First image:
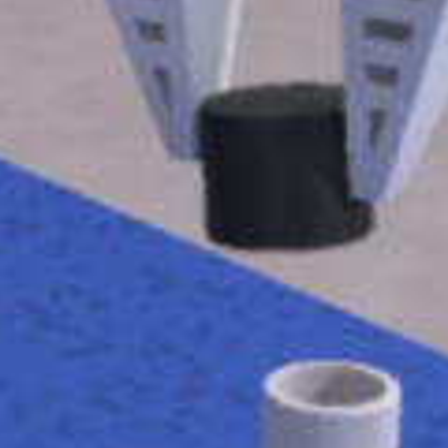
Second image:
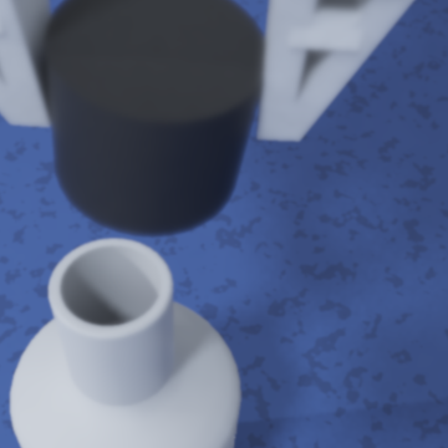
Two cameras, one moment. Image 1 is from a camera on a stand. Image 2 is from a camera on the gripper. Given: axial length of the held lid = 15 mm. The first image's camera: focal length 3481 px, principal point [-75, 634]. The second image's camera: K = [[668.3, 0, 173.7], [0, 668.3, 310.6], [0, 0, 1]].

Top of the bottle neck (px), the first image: [331, 385]
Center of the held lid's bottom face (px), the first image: [289, 233]
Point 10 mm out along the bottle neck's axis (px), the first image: [335, 304]
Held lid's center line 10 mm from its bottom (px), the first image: [286, 146]
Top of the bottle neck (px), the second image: [110, 284]
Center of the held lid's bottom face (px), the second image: [146, 165]
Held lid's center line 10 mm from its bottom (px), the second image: [153, 90]
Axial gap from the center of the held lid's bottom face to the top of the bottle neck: 18.3 mm
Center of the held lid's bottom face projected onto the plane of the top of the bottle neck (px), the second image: [153, 272]
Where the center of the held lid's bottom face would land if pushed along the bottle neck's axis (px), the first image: [282, 382]
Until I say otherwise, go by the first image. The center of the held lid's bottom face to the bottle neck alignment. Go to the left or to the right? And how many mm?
5.6 mm right
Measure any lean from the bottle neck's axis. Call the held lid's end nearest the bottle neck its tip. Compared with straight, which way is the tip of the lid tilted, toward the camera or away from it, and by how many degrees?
Toward the camera, 6°
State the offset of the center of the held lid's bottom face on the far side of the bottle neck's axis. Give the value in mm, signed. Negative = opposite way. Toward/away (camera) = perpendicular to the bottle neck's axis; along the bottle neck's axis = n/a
0.3
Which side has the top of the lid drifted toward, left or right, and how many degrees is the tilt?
Left, 4°
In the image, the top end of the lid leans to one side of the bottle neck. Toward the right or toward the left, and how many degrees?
Toward the left, 4°
